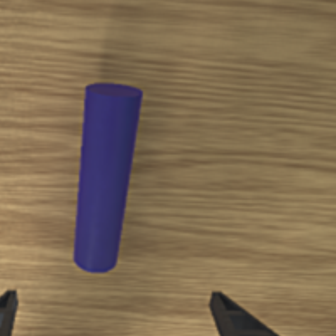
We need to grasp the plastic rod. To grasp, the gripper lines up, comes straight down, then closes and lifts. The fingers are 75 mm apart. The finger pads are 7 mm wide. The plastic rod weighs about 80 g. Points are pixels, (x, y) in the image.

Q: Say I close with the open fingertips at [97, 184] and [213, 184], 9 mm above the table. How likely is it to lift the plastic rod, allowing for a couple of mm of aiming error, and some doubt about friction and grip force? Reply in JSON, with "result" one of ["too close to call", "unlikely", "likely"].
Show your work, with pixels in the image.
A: Way in: a finger hits the plastic rod at [97, 206].
Answer: {"result": "unlikely"}
